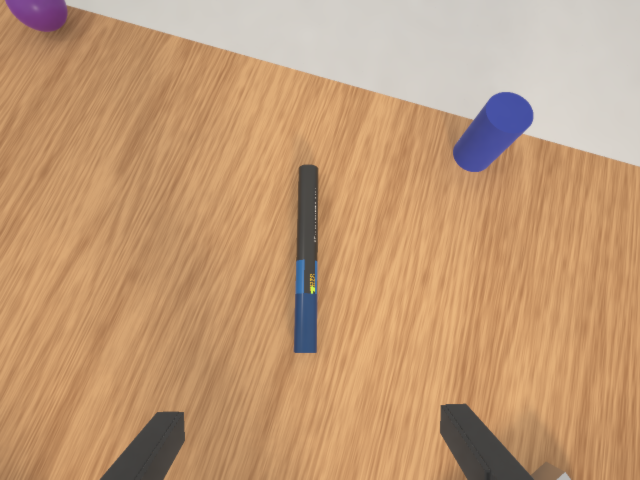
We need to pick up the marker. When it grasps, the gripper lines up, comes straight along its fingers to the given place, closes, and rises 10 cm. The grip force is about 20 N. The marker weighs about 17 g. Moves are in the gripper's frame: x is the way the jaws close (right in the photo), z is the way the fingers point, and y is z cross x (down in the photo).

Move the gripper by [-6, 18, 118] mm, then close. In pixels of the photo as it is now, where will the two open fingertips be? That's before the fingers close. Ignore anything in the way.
[238, 346] and [368, 343]

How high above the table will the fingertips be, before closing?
7 mm

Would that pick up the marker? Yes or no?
Yes
